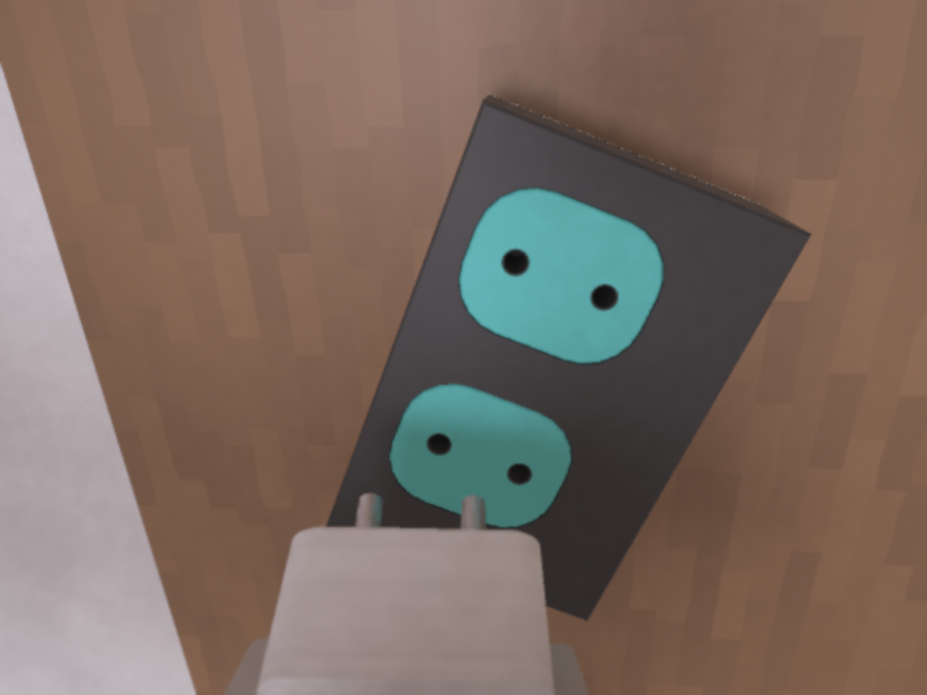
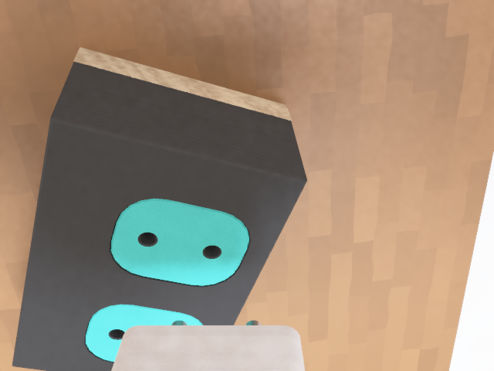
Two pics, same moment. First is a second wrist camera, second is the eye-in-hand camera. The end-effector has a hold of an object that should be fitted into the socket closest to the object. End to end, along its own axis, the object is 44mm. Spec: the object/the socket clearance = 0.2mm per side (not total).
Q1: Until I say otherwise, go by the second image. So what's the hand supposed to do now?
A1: Tilt the object's tail end 5 degrees to the right and 16 degrees further from the camera, pivoting on its leading end. Turn it 19 degrees clockwise, as seen from its tail end. Move the object 9.7 mm to the left and 4.6 mm nearer to the camera. Then slide it straight in.
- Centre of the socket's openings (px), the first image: x=479, y=459
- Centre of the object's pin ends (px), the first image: x=422, y=500
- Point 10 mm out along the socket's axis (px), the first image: x=476, y=483
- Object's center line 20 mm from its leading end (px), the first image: x=416, y=594
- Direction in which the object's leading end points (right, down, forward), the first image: [0.00, -0.61, 0.79]
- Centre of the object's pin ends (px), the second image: x=216, y=326
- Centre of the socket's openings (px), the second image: x=180, y=246
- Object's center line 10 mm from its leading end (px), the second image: x=214, y=351
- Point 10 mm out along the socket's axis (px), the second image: x=179, y=271
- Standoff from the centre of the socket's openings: 25.1 mm
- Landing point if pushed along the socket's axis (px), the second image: x=214, y=256
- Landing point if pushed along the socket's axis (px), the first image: x=436, y=436

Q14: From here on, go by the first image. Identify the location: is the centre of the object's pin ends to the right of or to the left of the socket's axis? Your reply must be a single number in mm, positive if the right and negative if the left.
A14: -10.0

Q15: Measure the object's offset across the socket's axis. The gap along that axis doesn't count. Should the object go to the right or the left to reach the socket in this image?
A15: The right
